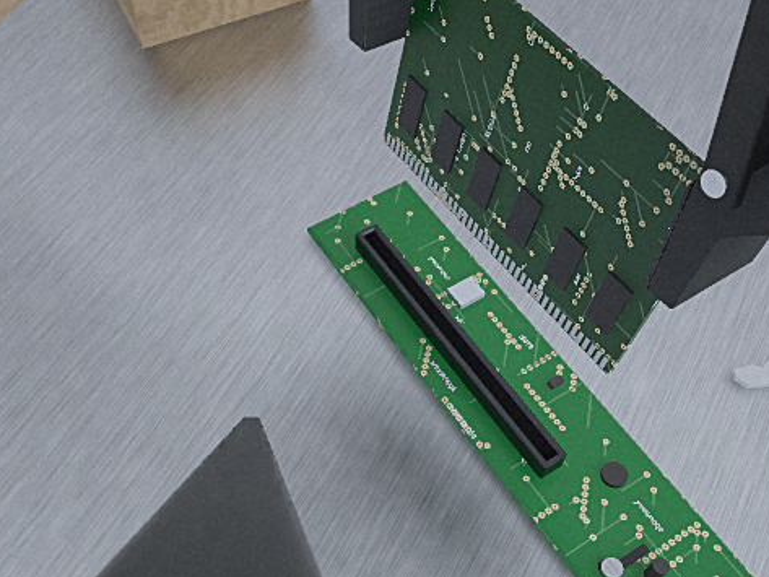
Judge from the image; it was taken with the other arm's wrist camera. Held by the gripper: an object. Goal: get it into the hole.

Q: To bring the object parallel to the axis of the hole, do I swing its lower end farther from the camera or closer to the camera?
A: Farther
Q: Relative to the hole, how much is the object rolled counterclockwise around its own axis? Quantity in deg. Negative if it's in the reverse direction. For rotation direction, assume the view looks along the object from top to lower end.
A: 2
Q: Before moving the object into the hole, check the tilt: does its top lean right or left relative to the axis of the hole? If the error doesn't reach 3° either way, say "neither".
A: Right
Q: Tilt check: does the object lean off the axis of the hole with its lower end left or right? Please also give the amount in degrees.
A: 6° left
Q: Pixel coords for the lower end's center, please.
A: (488, 248)
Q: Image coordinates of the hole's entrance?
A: (453, 335)
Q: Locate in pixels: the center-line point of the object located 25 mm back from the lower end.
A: (518, 171)
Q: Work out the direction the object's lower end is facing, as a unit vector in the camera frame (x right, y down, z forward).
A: [-0.14, 0.56, 0.81]
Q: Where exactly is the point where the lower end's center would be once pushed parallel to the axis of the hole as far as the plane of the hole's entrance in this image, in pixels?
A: (467, 337)
